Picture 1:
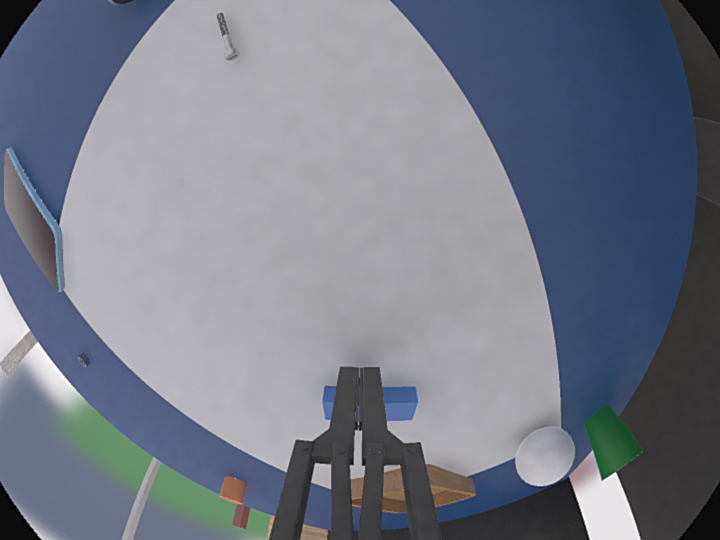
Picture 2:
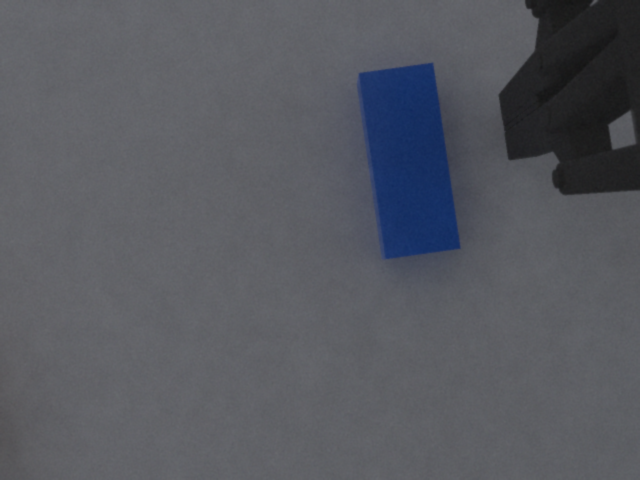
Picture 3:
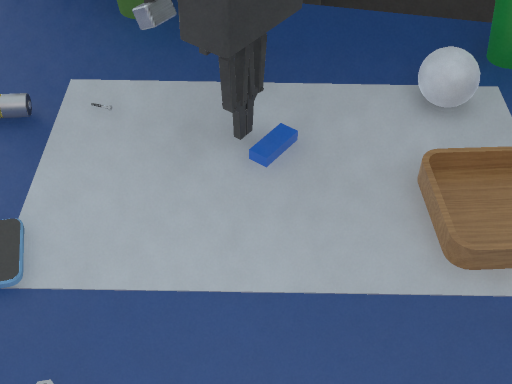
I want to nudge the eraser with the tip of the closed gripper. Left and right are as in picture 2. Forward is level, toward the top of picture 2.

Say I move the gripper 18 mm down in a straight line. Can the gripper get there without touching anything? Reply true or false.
false
